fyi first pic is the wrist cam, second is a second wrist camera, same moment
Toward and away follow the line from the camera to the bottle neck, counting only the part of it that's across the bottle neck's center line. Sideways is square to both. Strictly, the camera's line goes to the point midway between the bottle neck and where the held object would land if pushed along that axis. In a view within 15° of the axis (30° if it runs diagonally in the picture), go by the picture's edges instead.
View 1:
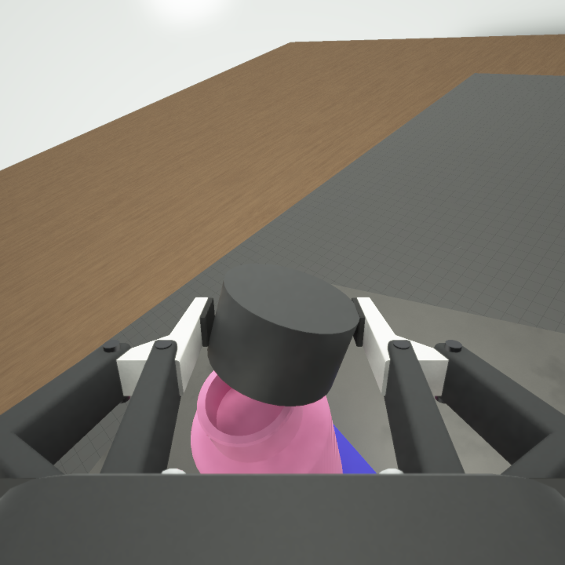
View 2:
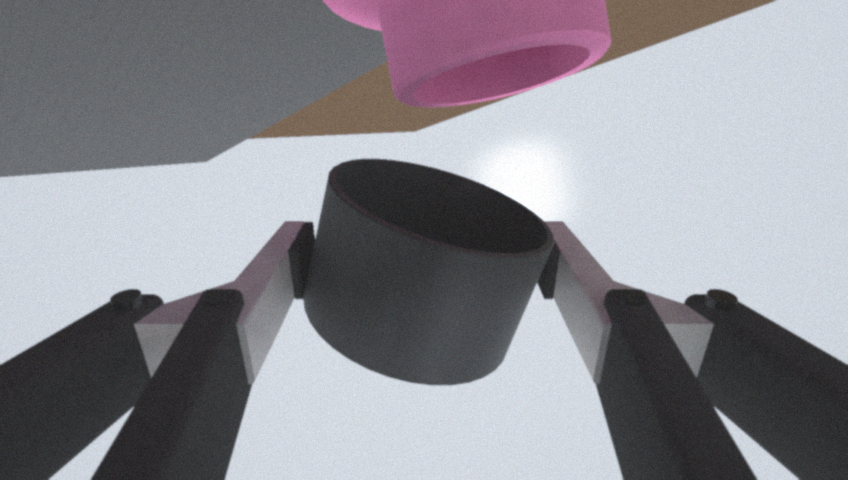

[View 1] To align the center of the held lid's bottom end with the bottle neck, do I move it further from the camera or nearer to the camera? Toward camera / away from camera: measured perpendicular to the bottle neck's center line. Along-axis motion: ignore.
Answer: Further
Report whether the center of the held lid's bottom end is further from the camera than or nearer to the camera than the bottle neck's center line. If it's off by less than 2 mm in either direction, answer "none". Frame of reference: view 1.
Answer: Nearer
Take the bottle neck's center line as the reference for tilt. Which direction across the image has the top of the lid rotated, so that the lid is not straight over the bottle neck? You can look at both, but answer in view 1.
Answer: Right
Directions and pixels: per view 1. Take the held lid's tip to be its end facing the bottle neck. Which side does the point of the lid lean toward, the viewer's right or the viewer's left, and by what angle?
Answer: The viewer's left, 32°
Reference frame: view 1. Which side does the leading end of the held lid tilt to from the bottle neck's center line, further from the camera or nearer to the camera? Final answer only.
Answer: Nearer
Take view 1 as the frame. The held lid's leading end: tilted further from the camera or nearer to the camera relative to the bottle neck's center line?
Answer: Nearer
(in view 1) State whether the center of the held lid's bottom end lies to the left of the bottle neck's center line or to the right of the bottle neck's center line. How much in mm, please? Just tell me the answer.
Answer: Right, 15.1 mm
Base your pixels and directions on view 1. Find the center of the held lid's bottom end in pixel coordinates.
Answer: (271, 359)
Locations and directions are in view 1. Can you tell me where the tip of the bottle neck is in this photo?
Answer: (246, 393)
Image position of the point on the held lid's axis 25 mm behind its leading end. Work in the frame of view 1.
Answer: (289, 304)
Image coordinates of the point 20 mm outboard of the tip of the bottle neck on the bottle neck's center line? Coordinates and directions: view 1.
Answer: (233, 368)
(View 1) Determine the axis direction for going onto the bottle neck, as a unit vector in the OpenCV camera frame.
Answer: [0.19, 0.72, 0.67]
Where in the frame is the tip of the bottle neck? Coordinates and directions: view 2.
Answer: (498, 78)
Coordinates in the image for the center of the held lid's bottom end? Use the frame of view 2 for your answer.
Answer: (443, 199)
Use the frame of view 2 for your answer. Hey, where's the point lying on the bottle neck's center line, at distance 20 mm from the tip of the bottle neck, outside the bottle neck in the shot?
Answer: (515, 171)
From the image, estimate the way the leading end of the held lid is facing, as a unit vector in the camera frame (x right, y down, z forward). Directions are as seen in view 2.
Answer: [0.27, -0.88, -0.39]
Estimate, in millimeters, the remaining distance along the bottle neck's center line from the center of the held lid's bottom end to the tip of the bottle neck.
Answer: 23.0 mm
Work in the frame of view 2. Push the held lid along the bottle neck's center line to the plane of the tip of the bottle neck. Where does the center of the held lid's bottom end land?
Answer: (423, 93)
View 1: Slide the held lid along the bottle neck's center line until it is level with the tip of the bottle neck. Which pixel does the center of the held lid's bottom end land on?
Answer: (282, 390)
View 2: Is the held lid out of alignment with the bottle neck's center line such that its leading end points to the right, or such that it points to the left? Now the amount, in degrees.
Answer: Right, 28°
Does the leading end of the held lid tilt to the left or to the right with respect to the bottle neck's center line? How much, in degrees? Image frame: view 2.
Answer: Right, 28°
